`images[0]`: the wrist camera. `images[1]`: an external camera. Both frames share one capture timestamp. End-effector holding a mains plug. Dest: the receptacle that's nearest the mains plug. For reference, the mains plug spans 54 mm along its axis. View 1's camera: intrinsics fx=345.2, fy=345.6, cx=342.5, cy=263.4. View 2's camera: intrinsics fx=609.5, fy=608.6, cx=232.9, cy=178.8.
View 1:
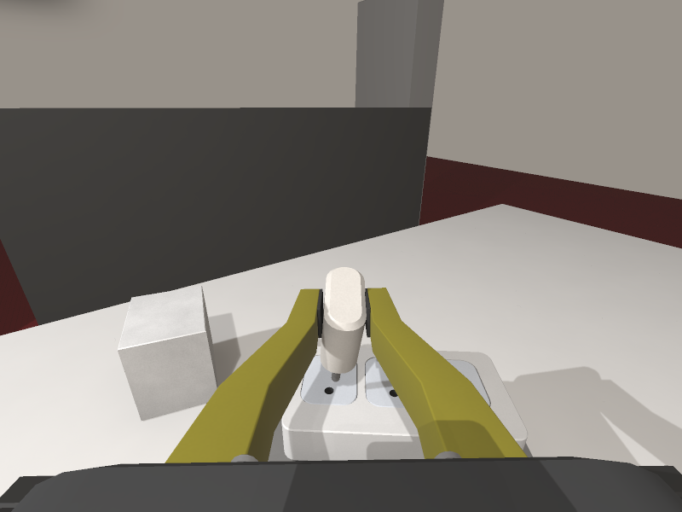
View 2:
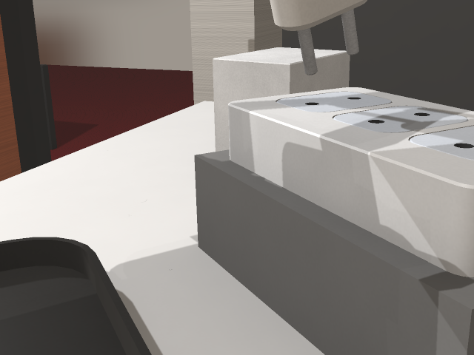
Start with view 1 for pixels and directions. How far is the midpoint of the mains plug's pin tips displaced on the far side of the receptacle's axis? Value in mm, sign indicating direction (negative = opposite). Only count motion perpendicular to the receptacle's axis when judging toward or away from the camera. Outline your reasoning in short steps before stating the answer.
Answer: View 1: tip at (335, 362), receptacle at (330, 377)
View 2: tip at (332, 63), receptacle at (333, 101)
Let g be the gap along the axis, d the offset away from view 1's camera, and s the offset to the right in view 1
s ≈ 3.0 mm
In view 1 it looks 7.9 mm out along the axis: 0.72 g + 0.69 d - 0.01 s = 7.9
In view 2 it looks 13.2 mm out along the axis: 0.98 g + 0.12 d - 0.14 s = 13.2
Solving: g = 14.3 mm, d = -3.5 mm
Answer: -3.5

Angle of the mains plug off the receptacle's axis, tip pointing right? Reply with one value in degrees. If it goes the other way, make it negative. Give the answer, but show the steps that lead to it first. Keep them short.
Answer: Tip at (335, 362)
50 mm back along its center line: (344, 299)
If it were straight, that would be at (336, 279)
The difference has a component of 8.0 px right
At about 2.21 px/mm, that's 8.0 / 2.21 = 3.6 mm
Its tail end leans asin(3.6 / 50) = 4° that way, so its tip points left
Answer: -4

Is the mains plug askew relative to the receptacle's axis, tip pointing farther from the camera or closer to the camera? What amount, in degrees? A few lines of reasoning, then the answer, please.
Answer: If it were straight, the mains plug would be seen about 49° from end-on
It's seen about 32° from end-on
Its tail end leans 49 - 32 = 17° closer to the camera, so its tip points farther from the camera
Answer: Farther, 17°

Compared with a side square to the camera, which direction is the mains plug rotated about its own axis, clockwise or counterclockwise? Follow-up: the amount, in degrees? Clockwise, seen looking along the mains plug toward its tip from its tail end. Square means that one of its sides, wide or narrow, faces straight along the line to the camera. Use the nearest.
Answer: Counterclockwise, 6°
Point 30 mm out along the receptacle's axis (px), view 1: (330, 334)
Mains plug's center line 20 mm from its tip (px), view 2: (323, 7)
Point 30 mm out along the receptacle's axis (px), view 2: (336, 16)
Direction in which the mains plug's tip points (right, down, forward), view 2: [0.23, 0.84, 0.50]
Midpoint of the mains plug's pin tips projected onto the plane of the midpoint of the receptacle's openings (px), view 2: (331, 103)
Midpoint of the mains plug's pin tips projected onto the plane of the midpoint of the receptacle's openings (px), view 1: (335, 382)

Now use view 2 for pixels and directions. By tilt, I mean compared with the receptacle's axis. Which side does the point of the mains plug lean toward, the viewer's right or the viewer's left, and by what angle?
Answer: The viewer's right, 10°

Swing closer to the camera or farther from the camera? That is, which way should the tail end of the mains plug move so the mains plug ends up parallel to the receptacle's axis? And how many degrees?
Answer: Farther, 14°

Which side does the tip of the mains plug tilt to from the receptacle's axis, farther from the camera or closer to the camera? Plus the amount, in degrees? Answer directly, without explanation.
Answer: Farther, 14°
